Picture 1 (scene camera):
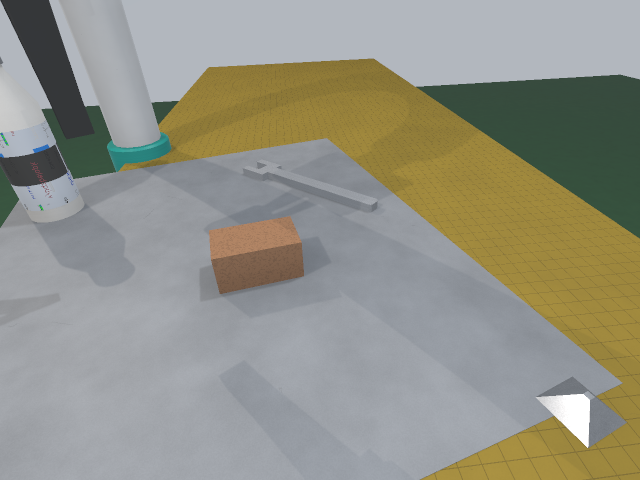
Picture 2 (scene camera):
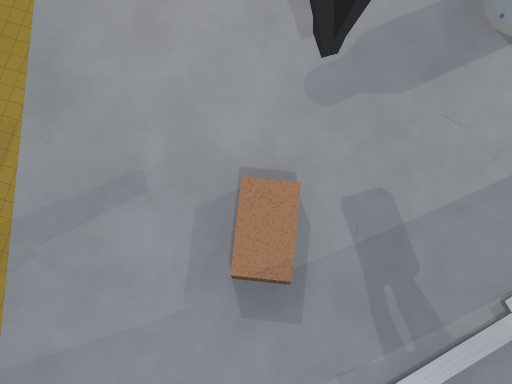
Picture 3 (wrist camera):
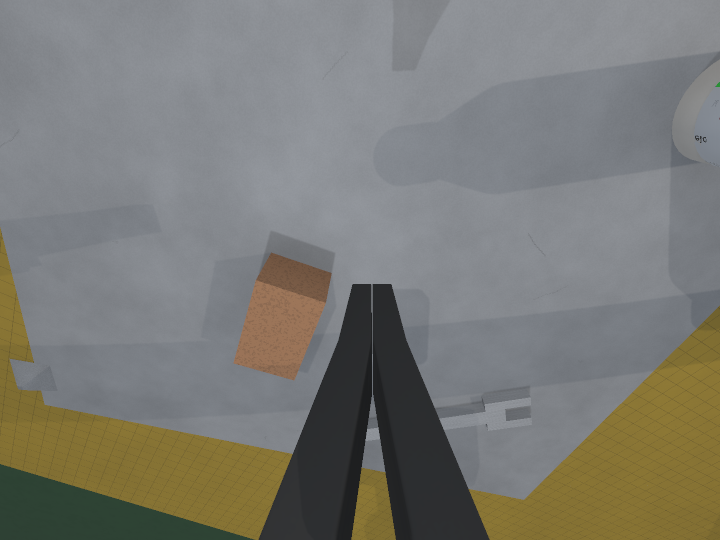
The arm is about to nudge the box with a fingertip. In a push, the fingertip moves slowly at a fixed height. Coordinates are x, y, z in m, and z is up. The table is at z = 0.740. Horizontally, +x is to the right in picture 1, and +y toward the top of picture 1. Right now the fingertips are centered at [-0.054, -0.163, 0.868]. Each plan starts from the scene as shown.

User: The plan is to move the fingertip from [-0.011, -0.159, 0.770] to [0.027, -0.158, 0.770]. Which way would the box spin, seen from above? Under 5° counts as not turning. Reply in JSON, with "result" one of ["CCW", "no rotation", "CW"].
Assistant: {"result": "no rotation"}

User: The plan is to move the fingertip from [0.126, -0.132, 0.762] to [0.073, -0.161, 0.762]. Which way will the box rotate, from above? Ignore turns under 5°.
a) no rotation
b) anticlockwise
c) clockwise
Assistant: c

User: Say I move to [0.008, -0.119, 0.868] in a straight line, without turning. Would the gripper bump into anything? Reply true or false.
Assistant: false

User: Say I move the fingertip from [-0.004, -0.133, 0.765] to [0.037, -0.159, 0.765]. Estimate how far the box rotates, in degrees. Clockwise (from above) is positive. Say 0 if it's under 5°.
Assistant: -24

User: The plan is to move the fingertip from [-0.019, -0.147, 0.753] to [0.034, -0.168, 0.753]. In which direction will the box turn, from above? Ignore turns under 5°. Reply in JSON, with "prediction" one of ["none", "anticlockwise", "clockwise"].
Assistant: {"prediction": "anticlockwise"}

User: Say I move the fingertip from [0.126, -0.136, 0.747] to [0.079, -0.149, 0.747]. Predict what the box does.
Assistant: It slides along with almost no turn.
